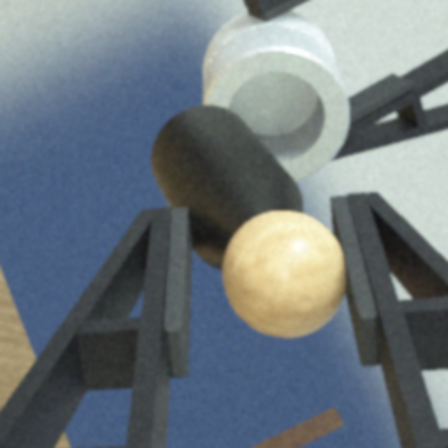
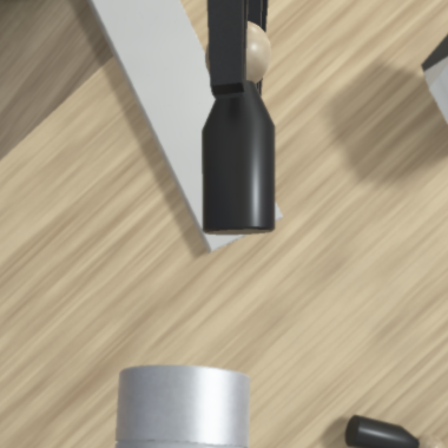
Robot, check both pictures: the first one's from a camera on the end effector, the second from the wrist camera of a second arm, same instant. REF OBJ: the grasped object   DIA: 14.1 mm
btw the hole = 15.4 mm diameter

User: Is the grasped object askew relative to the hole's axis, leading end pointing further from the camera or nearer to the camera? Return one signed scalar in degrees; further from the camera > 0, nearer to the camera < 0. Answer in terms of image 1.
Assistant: 0
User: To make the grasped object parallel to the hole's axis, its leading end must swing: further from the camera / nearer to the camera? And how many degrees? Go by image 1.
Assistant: 0°
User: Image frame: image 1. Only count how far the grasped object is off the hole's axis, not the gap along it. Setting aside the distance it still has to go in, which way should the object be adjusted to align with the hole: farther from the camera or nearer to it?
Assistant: Farther
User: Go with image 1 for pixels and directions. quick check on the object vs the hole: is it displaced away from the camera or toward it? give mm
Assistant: toward the camera, 7.1 mm
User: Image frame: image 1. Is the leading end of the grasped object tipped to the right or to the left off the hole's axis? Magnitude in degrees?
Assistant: Left, 15°
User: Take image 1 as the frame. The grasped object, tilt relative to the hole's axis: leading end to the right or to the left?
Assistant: Left
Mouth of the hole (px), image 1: (276, 117)
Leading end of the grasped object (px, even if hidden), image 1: (202, 154)
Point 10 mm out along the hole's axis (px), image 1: (279, 141)
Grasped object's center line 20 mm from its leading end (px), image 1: (245, 217)
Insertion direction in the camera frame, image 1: [0.07, -0.28, 0.96]
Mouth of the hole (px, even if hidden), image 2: (184, 374)
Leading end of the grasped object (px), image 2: (238, 232)
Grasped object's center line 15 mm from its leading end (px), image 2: (238, 154)
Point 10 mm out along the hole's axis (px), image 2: (186, 319)
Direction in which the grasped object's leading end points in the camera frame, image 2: [0.02, 1.00, 0.07]
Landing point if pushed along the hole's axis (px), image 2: (233, 383)
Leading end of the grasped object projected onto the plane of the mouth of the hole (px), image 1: (203, 79)
